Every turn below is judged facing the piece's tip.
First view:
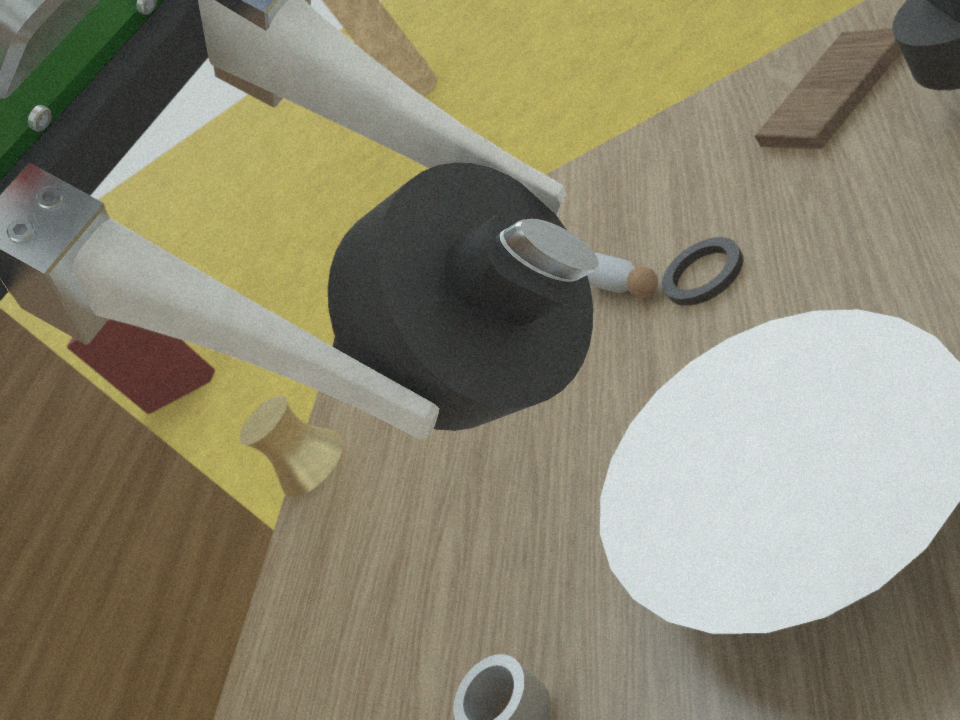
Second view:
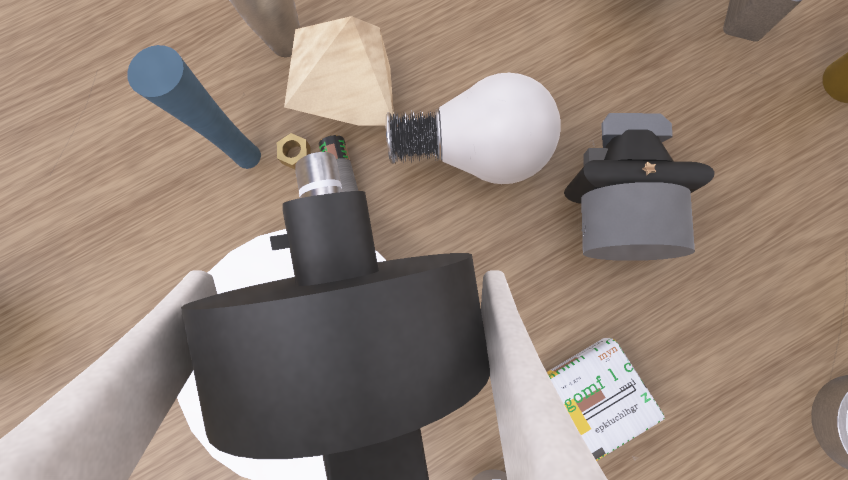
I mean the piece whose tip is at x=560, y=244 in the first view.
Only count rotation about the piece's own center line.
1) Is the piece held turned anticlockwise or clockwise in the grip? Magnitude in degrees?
Anticlockwise, 18°
